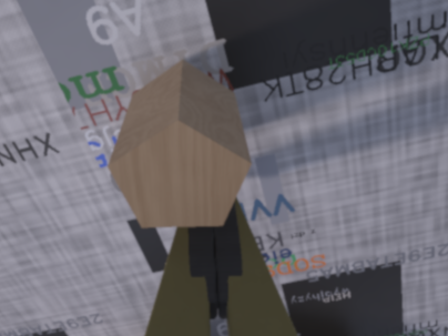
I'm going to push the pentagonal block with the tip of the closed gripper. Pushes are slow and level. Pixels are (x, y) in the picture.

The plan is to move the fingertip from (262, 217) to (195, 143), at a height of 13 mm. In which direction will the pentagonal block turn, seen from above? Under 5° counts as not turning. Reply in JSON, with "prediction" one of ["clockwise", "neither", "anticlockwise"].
{"prediction": "neither"}
